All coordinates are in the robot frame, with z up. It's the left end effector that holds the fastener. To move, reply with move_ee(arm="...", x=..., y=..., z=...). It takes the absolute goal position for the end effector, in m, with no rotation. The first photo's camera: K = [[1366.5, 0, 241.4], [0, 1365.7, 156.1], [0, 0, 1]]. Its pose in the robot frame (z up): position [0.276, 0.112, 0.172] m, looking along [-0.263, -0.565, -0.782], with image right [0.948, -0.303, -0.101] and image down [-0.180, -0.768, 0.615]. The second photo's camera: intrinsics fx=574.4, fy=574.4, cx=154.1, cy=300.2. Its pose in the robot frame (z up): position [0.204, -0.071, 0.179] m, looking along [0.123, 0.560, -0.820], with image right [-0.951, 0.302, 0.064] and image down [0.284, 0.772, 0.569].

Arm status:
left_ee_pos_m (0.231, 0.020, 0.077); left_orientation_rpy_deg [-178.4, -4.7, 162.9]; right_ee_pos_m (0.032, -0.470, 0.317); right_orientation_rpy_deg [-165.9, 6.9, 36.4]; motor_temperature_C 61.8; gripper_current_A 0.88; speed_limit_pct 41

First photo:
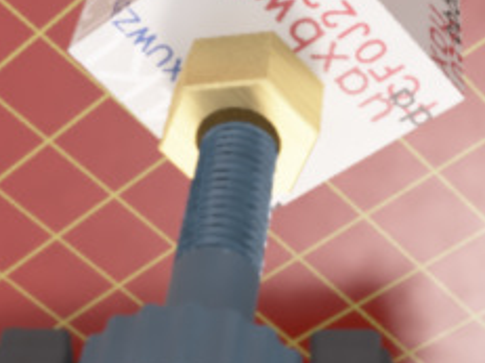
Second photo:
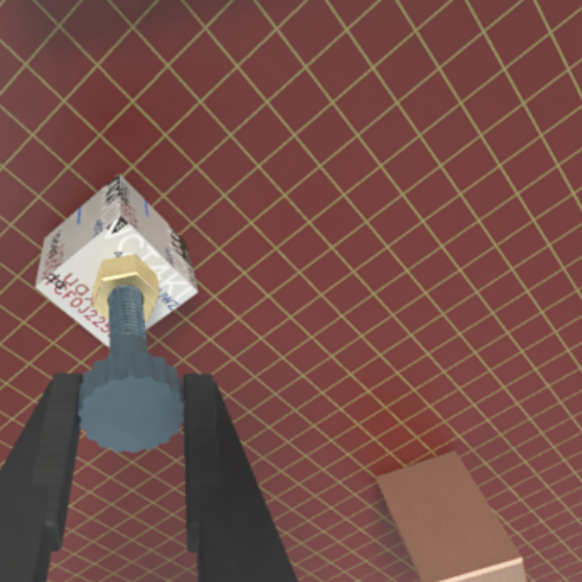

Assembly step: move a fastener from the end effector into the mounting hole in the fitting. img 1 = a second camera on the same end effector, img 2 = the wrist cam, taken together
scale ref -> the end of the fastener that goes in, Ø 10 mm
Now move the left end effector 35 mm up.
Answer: move_ee(arm="left", x=0.231, y=0.020, z=0.112)
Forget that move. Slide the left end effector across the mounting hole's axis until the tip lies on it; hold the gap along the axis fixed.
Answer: move_ee(arm="left", x=0.231, y=0.021, z=0.077)
